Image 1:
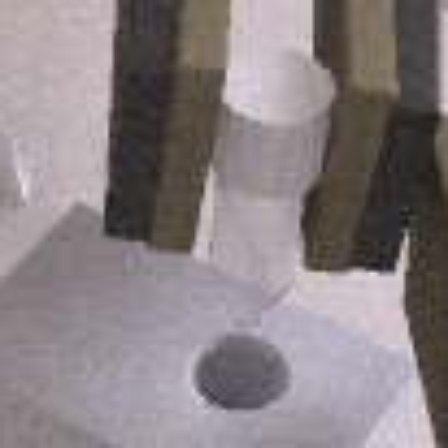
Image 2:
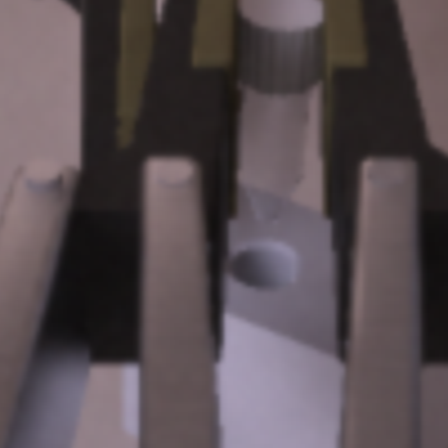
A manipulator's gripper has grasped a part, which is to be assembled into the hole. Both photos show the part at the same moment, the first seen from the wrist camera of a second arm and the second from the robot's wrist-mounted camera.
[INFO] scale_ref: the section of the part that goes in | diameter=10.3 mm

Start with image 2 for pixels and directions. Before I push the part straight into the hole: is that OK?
Yes. It's lined up and straight, so push it straight in.
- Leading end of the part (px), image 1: [244, 322]
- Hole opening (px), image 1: [237, 372]
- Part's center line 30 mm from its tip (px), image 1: [268, 138]
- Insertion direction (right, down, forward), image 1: [-0.04, 0.71, 0.71]
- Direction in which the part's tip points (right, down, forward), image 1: [-0.04, 0.71, 0.71]
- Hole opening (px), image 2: [263, 263]
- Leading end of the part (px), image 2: [266, 218]
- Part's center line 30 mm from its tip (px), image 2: [279, 54]
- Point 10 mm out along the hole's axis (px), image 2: [267, 214]
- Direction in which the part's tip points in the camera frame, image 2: [-0.07, 0.87, 0.49]
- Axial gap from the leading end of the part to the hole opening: 9.2 mm
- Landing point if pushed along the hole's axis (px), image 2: [263, 264]
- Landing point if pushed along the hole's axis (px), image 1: [237, 372]
